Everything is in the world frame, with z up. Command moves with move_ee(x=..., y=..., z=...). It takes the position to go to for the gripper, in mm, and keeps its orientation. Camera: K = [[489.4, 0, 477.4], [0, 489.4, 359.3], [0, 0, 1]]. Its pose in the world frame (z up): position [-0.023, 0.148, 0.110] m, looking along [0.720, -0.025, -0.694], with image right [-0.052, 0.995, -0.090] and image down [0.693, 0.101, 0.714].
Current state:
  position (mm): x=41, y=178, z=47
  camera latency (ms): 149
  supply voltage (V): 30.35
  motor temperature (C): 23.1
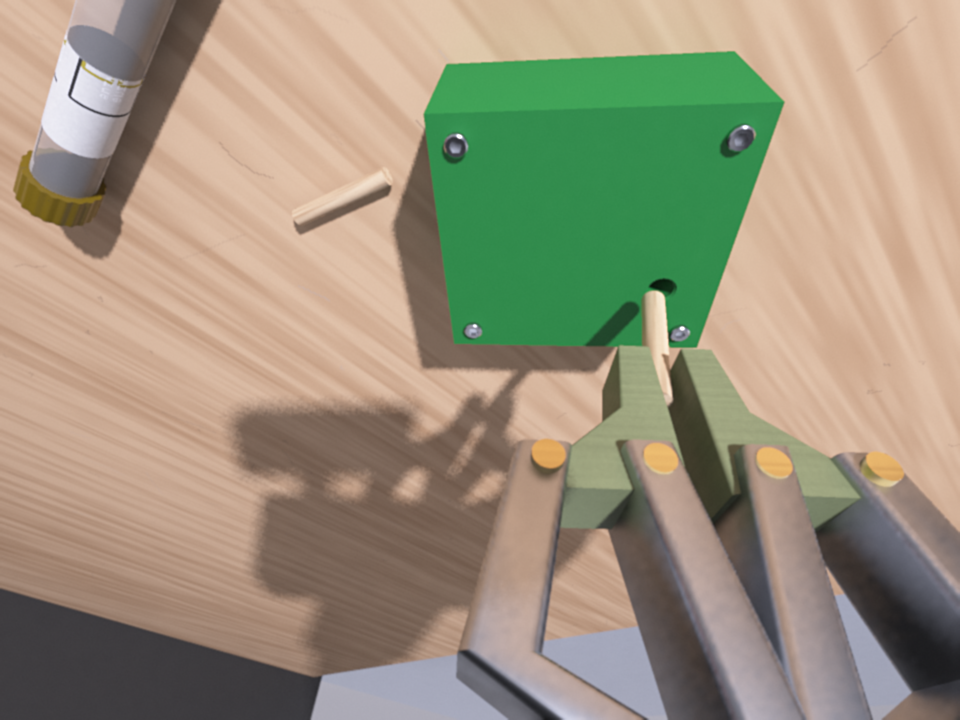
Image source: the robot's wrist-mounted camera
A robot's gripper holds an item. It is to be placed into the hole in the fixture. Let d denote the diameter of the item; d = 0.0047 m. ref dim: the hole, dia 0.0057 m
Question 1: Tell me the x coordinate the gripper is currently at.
41 mm
